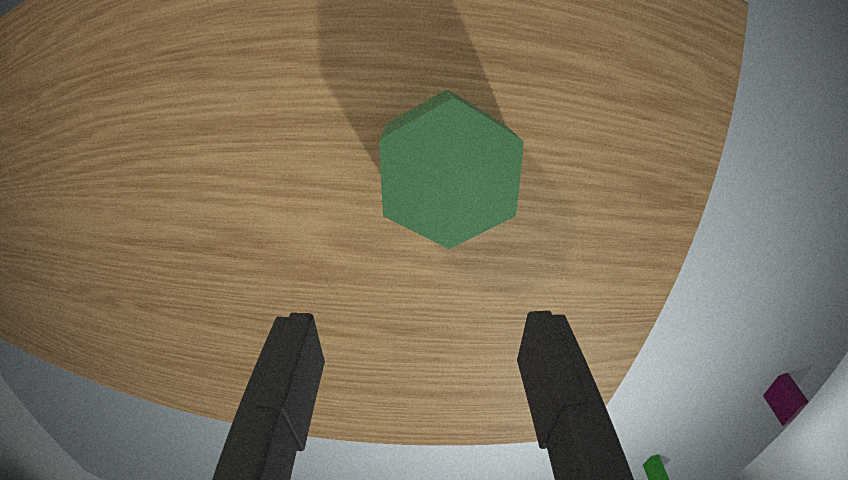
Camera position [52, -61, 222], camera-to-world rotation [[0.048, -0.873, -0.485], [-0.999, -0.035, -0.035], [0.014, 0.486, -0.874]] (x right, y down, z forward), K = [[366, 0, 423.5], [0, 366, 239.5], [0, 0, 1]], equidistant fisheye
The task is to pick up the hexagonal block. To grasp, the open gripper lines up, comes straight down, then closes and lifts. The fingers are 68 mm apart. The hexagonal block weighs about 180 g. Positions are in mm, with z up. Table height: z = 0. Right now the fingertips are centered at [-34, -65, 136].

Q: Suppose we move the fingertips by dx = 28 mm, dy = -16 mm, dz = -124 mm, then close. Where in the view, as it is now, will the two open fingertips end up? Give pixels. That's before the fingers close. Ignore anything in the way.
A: [391, 154] and [505, 155]

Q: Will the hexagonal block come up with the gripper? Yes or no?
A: No

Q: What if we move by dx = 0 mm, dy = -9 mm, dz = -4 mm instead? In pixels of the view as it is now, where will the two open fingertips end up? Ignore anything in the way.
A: [347, 332] and [542, 329]

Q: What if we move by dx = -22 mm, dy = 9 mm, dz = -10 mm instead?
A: [310, 358] and [483, 359]

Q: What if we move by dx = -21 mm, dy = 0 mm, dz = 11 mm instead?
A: [322, 400] and [514, 398]

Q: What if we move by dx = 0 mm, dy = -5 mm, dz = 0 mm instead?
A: [333, 340] and [534, 337]

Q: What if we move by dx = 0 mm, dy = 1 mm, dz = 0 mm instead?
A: [318, 339] and [520, 337]

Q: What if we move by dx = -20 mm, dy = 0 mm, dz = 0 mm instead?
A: [327, 376] and [509, 375]

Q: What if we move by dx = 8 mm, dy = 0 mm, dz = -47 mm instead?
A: [340, 248] and [499, 247]

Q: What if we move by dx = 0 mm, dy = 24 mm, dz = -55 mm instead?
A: [295, 252] and [441, 251]
